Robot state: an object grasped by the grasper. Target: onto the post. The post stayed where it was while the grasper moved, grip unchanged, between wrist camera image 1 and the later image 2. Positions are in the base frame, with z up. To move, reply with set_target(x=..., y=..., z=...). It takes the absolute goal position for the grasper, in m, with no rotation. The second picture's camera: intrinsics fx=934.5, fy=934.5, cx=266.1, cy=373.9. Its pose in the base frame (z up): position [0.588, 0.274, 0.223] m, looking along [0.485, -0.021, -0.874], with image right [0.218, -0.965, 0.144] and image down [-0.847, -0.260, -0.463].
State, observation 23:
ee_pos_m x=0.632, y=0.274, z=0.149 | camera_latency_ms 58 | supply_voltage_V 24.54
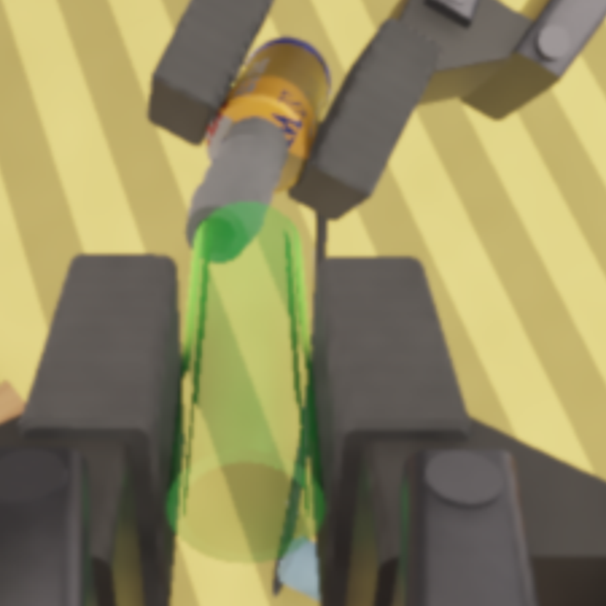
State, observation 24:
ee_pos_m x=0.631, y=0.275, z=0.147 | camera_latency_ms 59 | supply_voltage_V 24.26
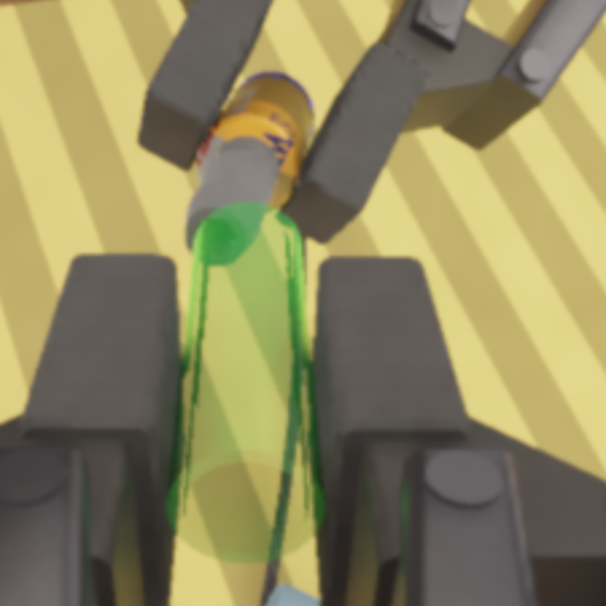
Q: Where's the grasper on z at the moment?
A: 0.147

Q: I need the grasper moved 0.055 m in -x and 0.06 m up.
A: set_target(x=0.576, y=0.275, z=0.207)

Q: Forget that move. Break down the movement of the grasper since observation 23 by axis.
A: x=-0.001, y=0.001, z=-0.002

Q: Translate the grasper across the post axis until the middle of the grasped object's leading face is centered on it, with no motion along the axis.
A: set_target(x=0.631, y=0.279, z=0.147)
